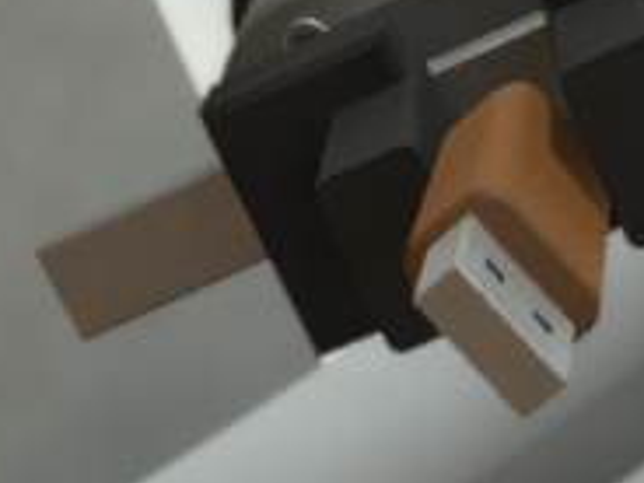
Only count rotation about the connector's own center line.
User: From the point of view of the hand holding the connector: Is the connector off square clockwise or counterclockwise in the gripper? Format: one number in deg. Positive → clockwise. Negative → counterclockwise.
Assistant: 18.4
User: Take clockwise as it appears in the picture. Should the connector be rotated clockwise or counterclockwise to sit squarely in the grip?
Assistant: clockwise
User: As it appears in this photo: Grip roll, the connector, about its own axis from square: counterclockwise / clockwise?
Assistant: counterclockwise
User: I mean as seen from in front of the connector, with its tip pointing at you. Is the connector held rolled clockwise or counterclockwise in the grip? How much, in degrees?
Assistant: counterclockwise, 18.4°
